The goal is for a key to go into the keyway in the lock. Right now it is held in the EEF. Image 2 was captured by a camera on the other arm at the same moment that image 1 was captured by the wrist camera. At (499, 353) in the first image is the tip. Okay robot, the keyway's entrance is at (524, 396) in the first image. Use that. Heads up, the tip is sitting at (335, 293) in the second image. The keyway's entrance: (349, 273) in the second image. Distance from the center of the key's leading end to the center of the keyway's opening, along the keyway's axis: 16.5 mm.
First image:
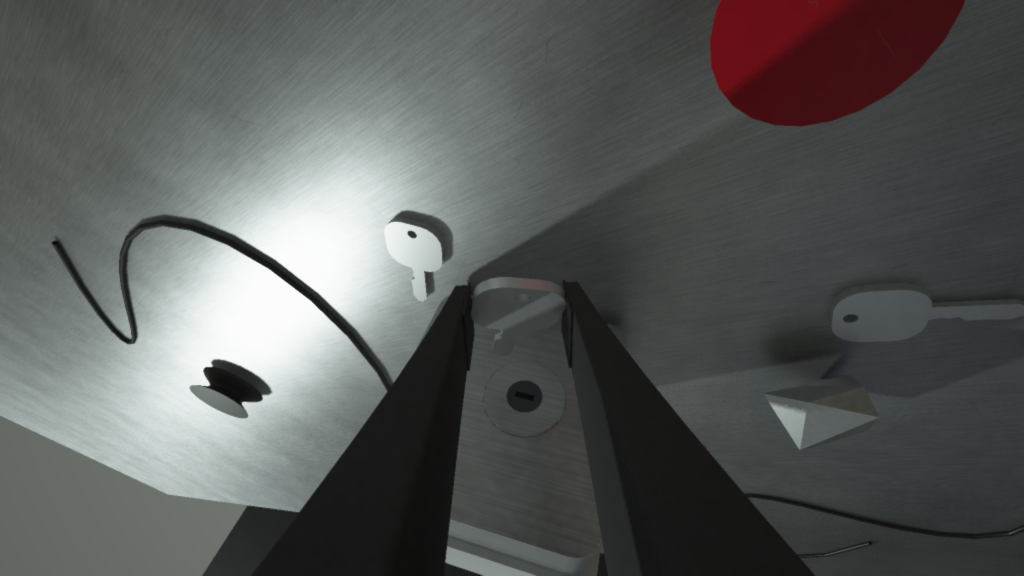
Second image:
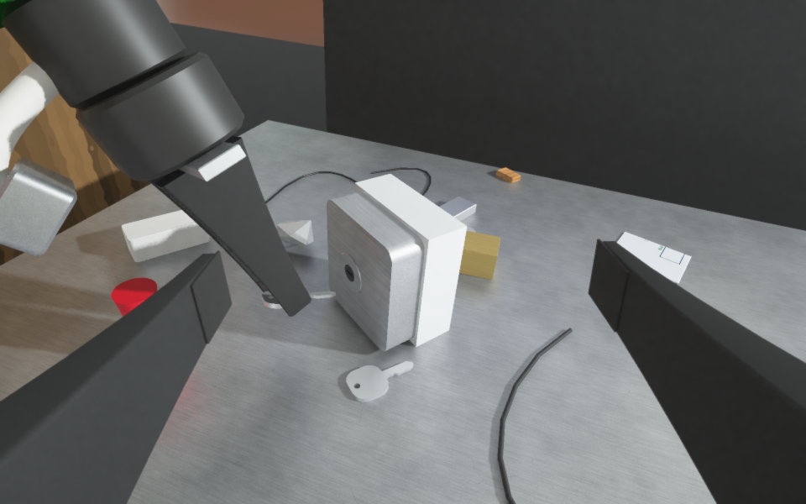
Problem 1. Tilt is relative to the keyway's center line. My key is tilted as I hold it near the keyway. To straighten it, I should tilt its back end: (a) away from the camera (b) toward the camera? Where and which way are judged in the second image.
b

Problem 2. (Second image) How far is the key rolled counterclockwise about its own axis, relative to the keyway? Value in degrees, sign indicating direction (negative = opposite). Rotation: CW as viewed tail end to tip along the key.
17

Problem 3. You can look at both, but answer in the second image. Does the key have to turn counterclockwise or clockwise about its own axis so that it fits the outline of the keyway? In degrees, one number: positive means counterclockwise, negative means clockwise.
-17

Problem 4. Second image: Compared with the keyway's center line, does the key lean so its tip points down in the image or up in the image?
Down

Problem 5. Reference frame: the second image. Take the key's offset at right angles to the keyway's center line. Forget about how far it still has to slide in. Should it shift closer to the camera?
No

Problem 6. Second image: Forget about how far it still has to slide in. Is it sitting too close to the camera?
Yes
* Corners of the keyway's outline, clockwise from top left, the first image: (515, 390), (534, 395), (533, 401), (514, 396)
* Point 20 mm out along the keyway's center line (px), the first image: (525, 364)
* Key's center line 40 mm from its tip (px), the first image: (521, 294)
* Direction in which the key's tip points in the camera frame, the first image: [-0.16, 0.50, 0.85]
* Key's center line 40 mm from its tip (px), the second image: (272, 299)
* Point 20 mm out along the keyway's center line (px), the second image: (323, 282)
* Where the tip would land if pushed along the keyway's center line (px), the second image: (357, 285)
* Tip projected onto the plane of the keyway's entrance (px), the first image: (500, 380)
